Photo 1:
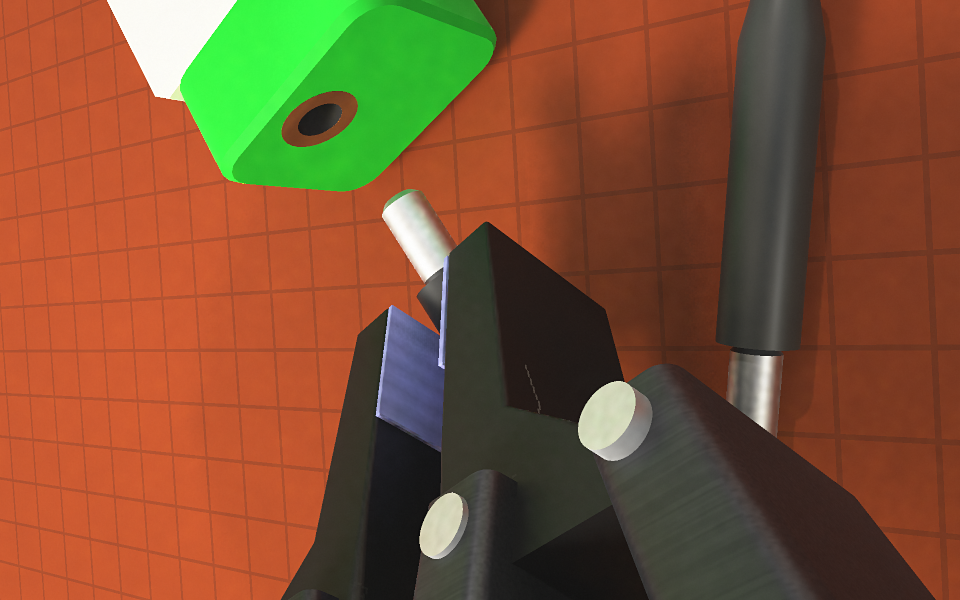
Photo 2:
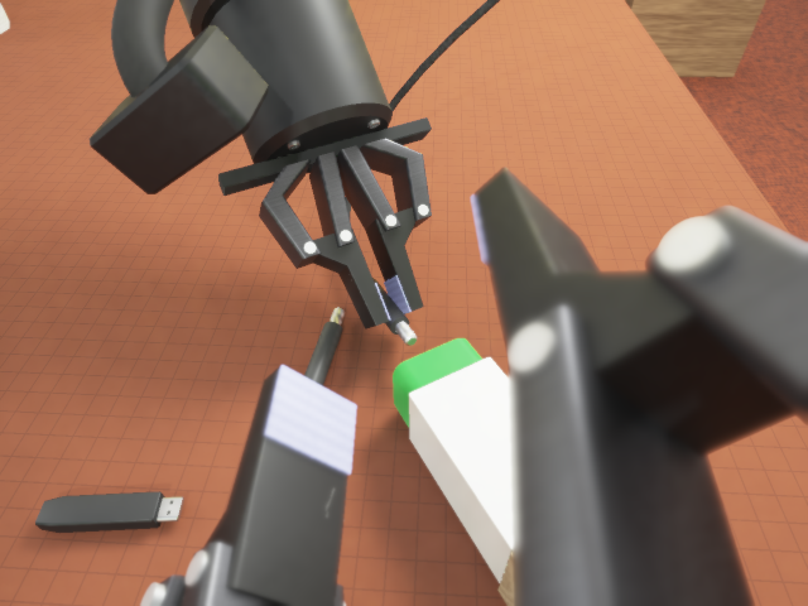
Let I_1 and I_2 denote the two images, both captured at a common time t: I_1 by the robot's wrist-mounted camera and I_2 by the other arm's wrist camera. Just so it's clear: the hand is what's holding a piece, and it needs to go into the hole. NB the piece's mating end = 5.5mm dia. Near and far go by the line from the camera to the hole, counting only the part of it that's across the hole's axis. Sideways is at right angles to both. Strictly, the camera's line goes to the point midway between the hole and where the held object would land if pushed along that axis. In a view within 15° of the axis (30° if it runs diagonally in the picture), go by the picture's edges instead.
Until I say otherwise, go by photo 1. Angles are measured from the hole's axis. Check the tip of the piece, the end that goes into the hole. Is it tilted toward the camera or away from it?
Toward the camera

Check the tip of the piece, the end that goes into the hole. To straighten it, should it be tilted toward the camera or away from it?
Away from it

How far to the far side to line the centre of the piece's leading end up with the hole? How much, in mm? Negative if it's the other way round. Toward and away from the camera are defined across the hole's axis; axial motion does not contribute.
-0.6

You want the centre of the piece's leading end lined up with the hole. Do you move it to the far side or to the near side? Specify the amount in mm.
near side, 0.6 mm

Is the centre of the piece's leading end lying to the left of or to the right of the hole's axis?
right

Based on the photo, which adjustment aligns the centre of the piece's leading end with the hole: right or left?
left

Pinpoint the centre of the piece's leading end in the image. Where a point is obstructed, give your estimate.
[398, 198]

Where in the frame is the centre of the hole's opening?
[320, 119]

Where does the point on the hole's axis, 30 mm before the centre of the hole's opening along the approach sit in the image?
[439, 330]

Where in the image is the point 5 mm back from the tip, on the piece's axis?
[421, 234]

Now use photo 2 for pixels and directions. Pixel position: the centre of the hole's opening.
[435, 359]

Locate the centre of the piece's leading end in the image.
[412, 341]

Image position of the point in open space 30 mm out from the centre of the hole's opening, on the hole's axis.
[398, 309]

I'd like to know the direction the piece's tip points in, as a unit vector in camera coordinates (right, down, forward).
[0.44, 0.53, -0.72]

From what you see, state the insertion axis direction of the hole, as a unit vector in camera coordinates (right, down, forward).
[0.48, 0.62, -0.62]

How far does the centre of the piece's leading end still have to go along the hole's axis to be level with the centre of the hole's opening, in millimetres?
13.7 mm

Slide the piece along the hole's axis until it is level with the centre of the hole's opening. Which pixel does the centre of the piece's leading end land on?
[429, 365]

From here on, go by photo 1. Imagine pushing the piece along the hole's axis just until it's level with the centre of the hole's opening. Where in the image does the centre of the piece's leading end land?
[346, 108]

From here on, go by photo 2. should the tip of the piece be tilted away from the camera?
yes

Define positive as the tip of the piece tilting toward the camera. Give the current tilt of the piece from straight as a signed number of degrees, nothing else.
8

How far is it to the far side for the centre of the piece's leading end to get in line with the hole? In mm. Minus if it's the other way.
-1.1
